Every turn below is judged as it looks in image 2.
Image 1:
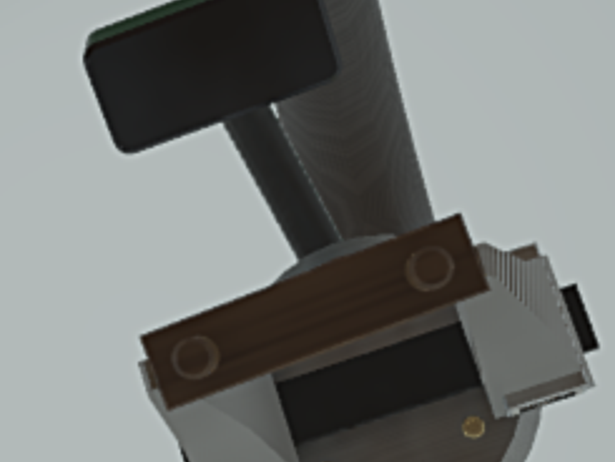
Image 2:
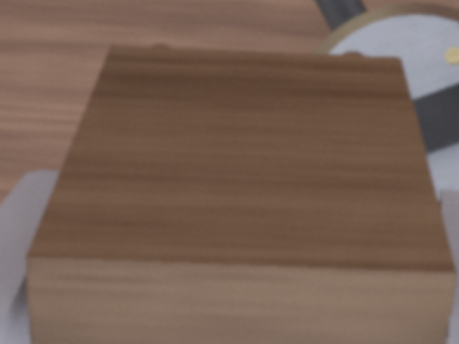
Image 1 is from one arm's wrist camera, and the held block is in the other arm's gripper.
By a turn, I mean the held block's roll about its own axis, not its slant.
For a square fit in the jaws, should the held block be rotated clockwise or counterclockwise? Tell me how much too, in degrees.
2 degrees counterclockwise
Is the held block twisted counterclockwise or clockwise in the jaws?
Clockwise
